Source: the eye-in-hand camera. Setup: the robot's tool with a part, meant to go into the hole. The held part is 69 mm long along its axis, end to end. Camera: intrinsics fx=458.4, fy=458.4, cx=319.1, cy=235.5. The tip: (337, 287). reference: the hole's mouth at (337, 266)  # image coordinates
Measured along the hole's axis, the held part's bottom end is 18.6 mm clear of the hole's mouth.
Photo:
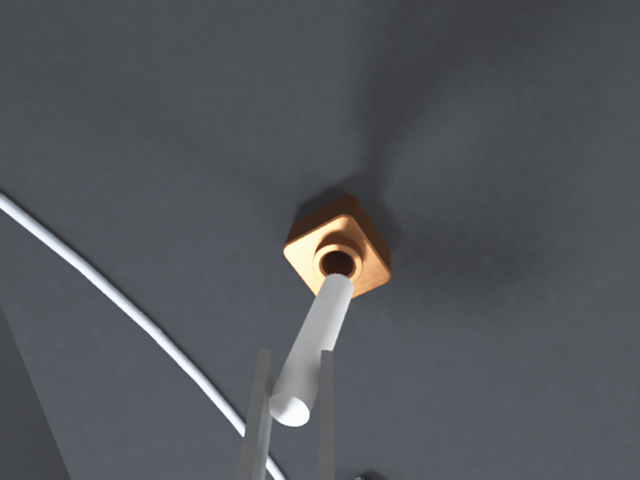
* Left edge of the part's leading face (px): (322, 283)
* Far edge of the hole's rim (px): (335, 279)
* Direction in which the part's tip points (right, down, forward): [0.26, -0.46, 0.85]
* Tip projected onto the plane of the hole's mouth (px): (341, 264)
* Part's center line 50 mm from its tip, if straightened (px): (325, 370)
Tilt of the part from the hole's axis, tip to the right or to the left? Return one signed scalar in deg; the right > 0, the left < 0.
8
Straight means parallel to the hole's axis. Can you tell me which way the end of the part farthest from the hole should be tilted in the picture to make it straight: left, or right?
Right
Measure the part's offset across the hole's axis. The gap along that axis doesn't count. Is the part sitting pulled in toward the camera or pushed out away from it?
Pulled in toward the camera, 1.4 mm.
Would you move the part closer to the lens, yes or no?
No
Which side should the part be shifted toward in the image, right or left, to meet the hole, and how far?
Left, 1.8 mm
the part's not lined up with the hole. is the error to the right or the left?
to the right
